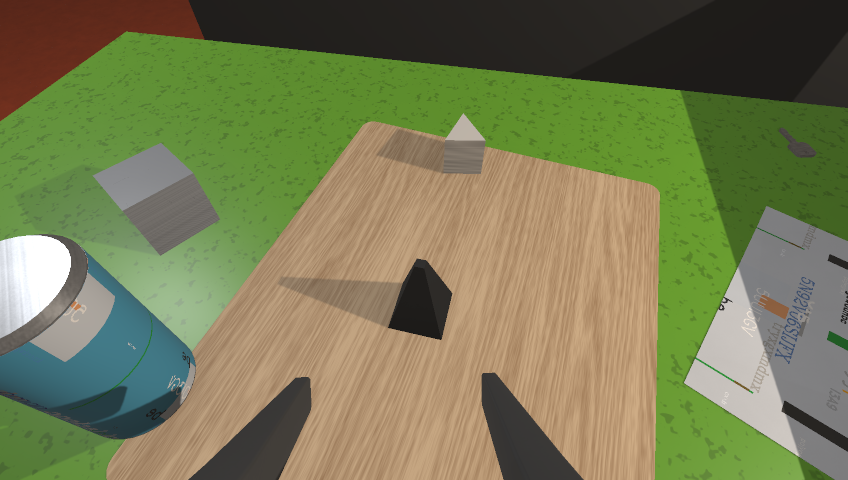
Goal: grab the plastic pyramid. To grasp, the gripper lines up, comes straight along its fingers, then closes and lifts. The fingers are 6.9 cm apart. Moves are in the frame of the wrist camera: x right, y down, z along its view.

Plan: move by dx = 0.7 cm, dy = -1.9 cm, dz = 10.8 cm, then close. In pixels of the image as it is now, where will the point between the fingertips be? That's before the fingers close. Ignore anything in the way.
(418, 302)

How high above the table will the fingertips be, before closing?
3.1 cm

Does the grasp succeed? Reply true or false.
false

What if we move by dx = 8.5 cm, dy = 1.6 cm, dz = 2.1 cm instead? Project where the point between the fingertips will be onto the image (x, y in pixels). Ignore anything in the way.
(585, 408)

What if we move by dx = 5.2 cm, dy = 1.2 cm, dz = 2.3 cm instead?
(512, 398)

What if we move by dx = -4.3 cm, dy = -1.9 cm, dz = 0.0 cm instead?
(289, 343)

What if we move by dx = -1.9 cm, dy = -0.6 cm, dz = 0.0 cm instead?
(348, 375)
